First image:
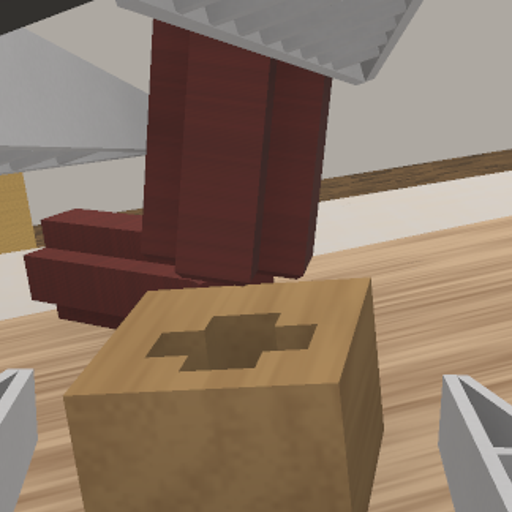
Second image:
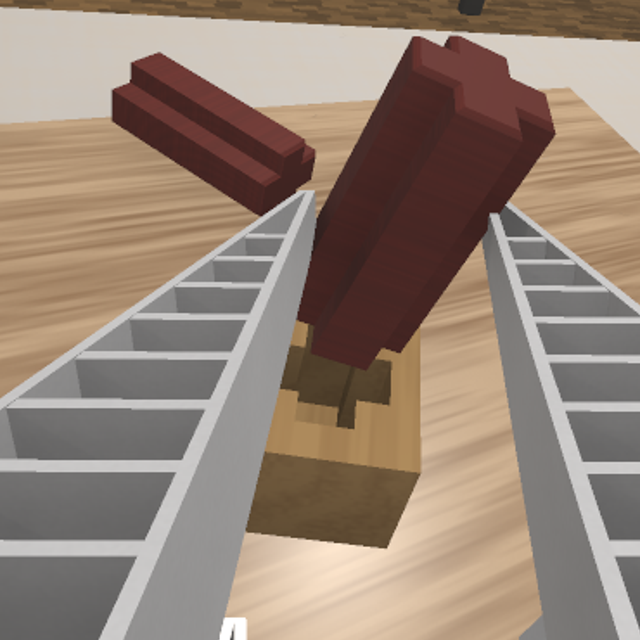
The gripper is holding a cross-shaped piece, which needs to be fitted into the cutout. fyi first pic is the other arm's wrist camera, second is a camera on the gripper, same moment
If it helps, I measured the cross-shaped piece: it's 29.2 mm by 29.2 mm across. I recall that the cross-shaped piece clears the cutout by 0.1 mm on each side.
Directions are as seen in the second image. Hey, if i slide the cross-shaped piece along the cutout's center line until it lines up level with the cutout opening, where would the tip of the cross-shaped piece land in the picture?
(331, 353)

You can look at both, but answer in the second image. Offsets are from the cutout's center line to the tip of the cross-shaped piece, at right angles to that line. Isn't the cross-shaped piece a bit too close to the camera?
No

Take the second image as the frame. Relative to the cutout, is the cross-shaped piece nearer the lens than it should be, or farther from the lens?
Farther

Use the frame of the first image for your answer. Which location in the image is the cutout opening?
(232, 340)

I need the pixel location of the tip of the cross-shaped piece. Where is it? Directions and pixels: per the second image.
(341, 317)

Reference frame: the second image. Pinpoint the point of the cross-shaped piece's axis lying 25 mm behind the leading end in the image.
(386, 243)

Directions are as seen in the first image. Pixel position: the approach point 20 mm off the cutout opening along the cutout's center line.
(218, 232)

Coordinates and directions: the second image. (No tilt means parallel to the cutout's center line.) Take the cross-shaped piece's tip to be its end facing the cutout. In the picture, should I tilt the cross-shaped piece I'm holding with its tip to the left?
No

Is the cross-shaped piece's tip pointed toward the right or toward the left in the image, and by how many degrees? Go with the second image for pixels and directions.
Toward the left, 12°

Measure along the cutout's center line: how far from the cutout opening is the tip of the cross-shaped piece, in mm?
13.2 mm

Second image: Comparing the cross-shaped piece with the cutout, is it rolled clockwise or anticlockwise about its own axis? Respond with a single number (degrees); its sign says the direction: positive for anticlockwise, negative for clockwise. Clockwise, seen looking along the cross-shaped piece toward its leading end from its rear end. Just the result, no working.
0

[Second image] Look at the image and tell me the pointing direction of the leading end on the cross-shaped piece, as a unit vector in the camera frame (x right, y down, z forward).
[-0.45, 0.70, 0.56]

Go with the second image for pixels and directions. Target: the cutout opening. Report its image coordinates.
(330, 373)

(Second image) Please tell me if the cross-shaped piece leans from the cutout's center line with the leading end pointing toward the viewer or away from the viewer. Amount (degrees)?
2 degrees toward

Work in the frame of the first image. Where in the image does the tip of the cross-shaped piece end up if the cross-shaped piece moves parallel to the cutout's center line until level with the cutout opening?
(237, 329)

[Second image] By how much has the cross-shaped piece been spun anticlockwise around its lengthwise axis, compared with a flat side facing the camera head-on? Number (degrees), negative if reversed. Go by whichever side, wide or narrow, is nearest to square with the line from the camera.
18

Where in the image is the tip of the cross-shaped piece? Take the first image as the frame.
(228, 260)

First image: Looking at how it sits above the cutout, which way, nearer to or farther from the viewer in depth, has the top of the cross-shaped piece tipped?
Toward the viewer
